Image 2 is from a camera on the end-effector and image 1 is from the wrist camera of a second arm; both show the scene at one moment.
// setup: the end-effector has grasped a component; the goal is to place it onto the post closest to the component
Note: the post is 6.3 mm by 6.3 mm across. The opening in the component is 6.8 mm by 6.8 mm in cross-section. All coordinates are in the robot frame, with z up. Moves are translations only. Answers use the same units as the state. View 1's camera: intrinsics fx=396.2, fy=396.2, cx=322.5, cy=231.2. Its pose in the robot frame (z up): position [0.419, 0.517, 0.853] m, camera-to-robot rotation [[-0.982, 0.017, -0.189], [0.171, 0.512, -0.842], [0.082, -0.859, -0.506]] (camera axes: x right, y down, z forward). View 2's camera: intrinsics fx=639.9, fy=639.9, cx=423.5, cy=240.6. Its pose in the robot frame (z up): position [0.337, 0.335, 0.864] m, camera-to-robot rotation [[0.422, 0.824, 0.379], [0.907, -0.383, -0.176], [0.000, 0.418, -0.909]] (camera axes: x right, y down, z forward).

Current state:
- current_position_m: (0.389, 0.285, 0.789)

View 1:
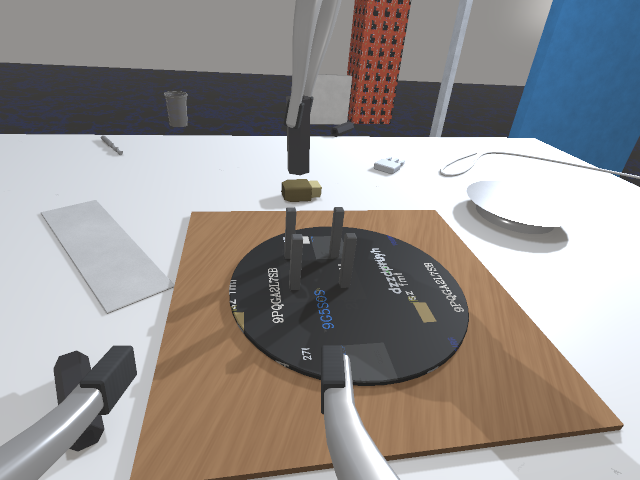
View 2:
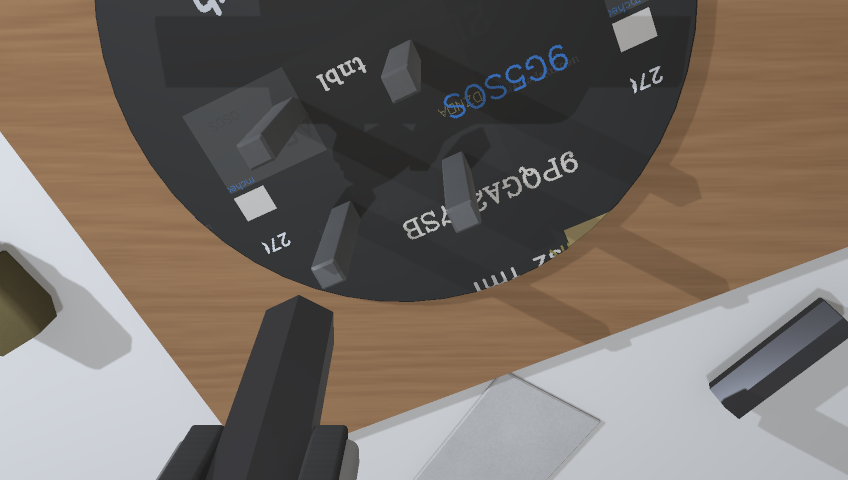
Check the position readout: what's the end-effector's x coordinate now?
0.389
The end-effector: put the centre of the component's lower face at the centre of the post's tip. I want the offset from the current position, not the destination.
(0.003, 0.000, -0.027)
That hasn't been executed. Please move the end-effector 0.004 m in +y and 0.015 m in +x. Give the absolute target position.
(0.404, 0.289, 0.789)
